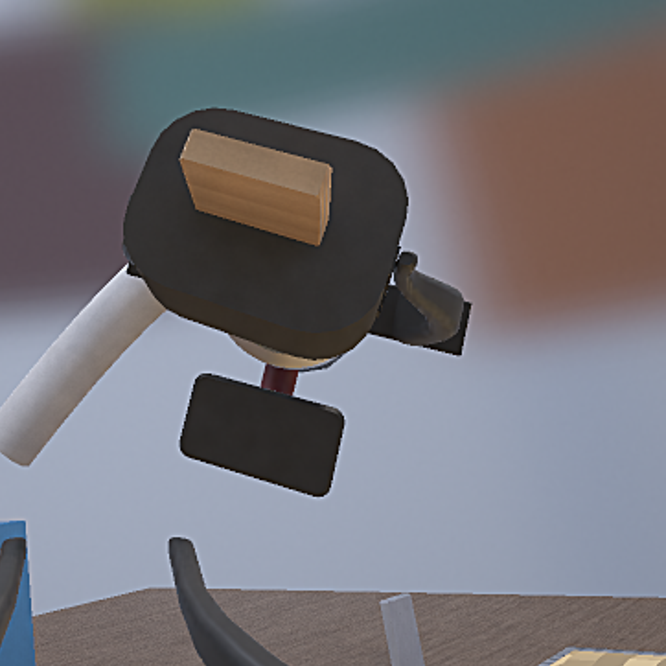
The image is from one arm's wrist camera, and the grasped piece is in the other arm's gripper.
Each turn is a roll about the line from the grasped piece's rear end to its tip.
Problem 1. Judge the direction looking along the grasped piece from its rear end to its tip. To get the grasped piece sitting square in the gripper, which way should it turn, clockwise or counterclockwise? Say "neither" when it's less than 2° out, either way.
Clockwise

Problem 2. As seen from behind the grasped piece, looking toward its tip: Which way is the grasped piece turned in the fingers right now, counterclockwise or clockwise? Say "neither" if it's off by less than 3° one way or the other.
Counterclockwise
